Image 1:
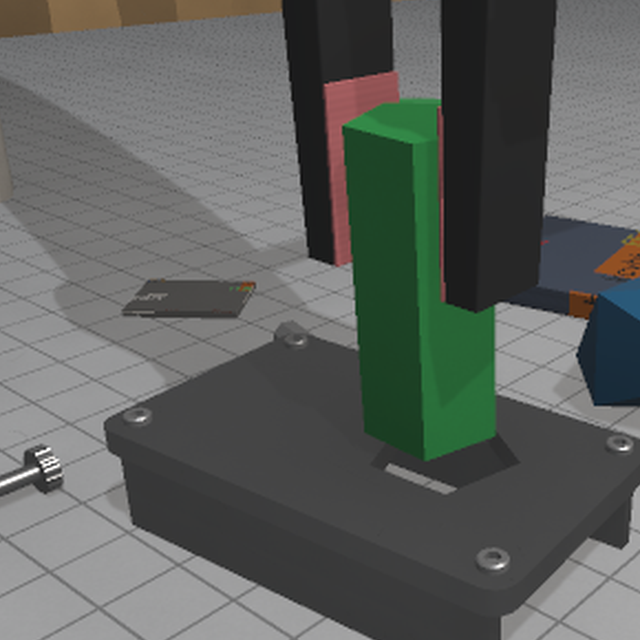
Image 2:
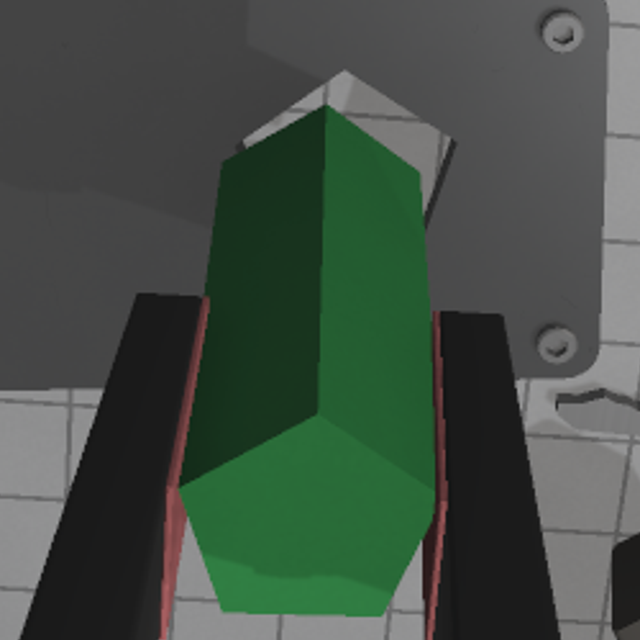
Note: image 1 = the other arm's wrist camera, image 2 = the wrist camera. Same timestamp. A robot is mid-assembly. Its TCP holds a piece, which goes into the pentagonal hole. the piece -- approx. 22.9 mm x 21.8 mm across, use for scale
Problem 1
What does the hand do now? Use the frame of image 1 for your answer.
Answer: Tilt the piece's tail end 3° away from the camera, pivoting on its tip. Roll it 5° counterclockwise, as seen from its tail end. Shift the piece 2.3 mm right and 2.0 mm towards the camera. Then guide it straight in.
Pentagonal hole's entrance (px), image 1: [445, 451]
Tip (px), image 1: [432, 423]
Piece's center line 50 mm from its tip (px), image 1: [422, 148]
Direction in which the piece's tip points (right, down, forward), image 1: [-0.02, 0.87, 0.50]
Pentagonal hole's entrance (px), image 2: [346, 177]
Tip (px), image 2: [319, 195]
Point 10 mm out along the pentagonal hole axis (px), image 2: [344, 218]
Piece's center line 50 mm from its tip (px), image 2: [310, 493]
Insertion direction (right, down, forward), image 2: [-0.04, -0.32, 0.95]
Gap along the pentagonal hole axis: 4.8 mm
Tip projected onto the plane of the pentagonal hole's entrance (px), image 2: [321, 175]
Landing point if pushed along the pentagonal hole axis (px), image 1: [432, 446]
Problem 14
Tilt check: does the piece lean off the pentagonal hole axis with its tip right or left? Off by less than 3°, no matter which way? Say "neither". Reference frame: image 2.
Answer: neither
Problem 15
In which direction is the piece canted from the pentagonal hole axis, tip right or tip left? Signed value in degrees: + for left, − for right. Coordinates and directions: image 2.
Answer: 2
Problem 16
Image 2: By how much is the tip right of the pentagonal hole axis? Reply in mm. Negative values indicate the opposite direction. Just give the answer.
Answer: -3.1
